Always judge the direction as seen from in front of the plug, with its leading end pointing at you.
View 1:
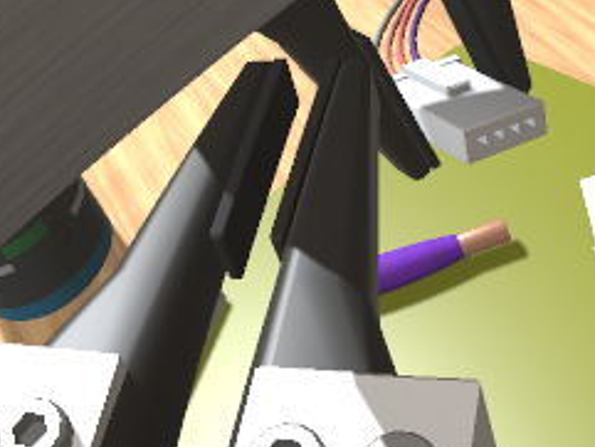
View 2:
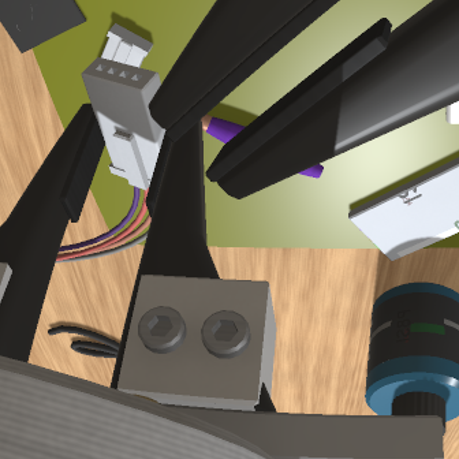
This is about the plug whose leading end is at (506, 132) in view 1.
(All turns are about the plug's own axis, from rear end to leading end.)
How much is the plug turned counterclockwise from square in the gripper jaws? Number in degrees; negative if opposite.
-20
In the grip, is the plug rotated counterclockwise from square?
no
